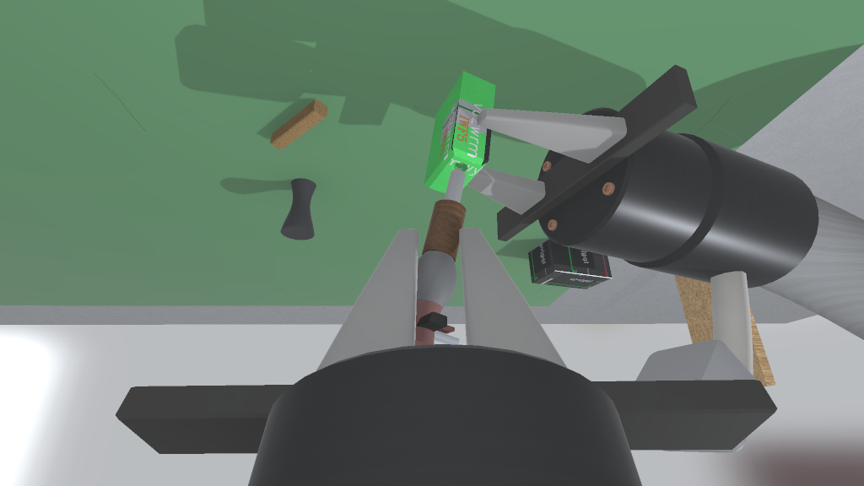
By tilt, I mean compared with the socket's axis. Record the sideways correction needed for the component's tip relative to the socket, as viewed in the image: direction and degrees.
Left, 5°
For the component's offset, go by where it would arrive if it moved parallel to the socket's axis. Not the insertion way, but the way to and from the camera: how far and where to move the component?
16.0 mm farther from the camera
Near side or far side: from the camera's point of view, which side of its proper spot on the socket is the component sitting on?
Near side
